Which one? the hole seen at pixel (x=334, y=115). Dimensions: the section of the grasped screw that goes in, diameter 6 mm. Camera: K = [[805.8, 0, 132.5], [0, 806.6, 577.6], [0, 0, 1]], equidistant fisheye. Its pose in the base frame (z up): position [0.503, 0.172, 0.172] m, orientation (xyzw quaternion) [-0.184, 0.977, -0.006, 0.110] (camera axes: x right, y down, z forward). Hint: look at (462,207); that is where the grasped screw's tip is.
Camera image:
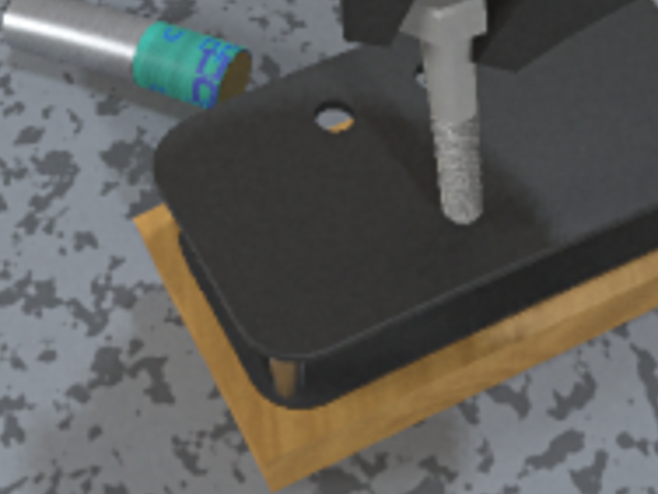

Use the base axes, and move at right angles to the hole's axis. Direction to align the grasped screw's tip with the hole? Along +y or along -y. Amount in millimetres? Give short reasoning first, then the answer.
Move right ≈ -21.0 mm, along [-0.99, -0.13, 0.00]
Move farther from the camera ≈ 14.9 mm, along [0.13, -0.99, 0.00]
y: -21.0 × -0.13 + 14.9 × -0.99 = -12.0 mm
=> 12.0 mm -y
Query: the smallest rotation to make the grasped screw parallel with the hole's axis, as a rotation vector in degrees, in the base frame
[-2, -12, 0]
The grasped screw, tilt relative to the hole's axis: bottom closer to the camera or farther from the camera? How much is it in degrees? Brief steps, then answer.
If it were straight, the grasped screw would be seen about 31° from end-on
It's seen about 35° from end-on
Its top leans 35 - 31 = 4° farther from the camera, so its bottom points closer to the camera
=> 4° closer
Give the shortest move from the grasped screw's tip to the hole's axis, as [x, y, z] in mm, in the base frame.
[22.8, -12.0, 0.0]
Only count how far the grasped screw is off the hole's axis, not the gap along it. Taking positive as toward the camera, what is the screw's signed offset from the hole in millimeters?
+14.9 mm
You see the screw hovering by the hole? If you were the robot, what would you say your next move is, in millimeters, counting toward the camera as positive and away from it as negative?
-14.9 mm
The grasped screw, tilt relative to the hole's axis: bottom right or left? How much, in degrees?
12° right
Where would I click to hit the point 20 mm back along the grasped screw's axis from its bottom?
(454,118)
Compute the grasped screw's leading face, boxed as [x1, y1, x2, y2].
[442, 191, 481, 223]
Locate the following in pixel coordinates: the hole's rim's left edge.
(314,112)
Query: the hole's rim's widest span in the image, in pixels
40
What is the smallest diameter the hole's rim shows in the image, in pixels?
31
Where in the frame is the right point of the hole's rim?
(354,118)
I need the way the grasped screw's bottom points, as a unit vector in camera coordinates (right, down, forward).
[0.39, 0.15, 0.91]
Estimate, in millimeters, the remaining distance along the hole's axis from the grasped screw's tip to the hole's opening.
4.0 mm
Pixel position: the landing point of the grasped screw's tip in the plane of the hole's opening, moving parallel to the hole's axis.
(458,219)
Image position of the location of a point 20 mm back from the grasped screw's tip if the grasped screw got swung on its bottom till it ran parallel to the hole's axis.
(486,131)
